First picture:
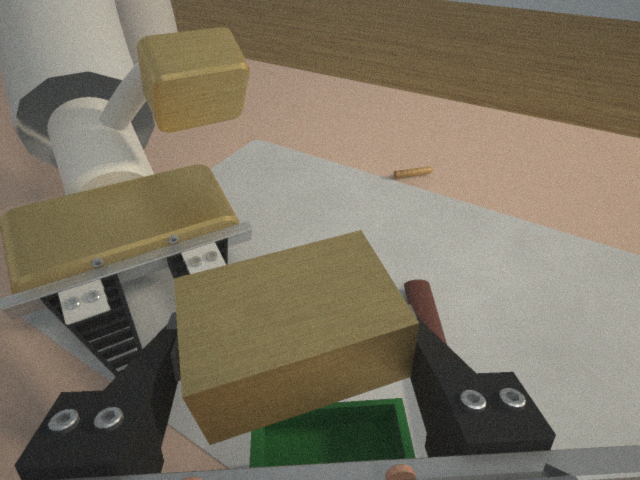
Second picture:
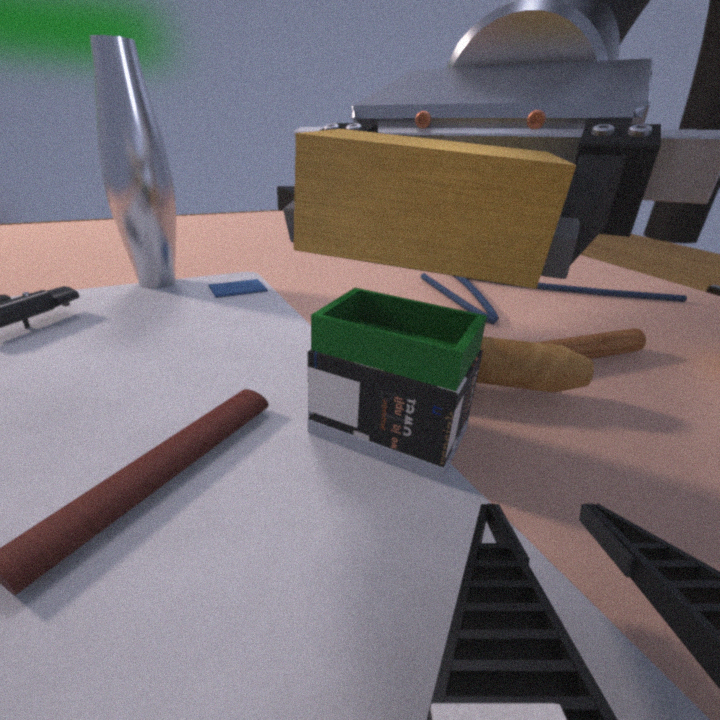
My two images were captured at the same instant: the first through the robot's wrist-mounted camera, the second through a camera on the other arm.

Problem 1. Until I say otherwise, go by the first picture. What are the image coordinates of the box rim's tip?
(332, 452)
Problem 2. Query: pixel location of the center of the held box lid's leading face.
(296, 353)
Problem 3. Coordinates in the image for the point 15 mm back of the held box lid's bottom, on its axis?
(291, 321)
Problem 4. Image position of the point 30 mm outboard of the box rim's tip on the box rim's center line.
(332, 403)
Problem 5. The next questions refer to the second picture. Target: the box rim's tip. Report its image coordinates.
(400, 315)
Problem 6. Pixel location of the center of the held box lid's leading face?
(417, 248)
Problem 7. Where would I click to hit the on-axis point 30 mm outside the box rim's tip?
(410, 220)
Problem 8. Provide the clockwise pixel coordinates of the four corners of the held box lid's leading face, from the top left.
(293, 250), (334, 219), (520, 246), (536, 289)
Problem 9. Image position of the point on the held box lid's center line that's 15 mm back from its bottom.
(428, 186)
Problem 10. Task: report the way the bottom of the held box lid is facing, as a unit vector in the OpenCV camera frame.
[-0.09, 0.85, 0.51]
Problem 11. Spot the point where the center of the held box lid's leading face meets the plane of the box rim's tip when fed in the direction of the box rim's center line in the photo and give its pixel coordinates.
(407, 342)
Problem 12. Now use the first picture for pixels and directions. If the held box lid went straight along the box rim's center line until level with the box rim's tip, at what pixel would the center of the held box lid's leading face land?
(300, 398)
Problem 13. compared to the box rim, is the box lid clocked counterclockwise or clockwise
counterclockwise
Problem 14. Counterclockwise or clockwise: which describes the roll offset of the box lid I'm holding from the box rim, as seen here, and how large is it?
Counterclockwise, 14°.
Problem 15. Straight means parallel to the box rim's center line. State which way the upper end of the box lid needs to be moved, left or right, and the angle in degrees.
Right, 3 degrees
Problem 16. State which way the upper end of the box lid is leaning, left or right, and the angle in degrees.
Left, 3 degrees
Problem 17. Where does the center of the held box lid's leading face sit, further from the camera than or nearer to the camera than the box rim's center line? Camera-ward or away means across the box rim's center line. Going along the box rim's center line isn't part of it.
further
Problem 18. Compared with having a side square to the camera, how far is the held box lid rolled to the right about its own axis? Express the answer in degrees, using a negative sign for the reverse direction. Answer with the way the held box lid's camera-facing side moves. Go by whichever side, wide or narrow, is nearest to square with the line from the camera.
7
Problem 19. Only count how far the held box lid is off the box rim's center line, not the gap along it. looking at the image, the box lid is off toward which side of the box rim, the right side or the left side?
the left side
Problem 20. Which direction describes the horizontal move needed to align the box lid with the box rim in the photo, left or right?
Right
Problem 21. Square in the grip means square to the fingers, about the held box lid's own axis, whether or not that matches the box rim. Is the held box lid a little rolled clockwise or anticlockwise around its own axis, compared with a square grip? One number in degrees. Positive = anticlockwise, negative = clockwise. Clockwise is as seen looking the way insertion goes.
14
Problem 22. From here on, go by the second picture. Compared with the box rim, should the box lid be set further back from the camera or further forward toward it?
Further back
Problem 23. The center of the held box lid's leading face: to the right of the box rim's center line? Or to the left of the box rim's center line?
right
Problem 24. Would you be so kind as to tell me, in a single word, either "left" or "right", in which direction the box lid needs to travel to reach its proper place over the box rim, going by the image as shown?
left
